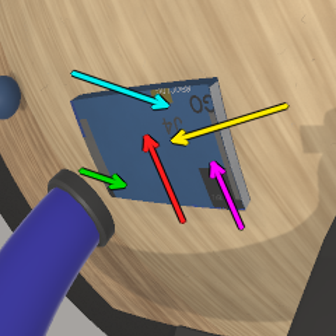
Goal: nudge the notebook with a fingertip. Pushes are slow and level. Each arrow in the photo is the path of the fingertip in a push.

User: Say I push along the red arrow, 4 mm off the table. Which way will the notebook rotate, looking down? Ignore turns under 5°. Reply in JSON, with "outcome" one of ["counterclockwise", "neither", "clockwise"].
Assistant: {"outcome": "neither"}
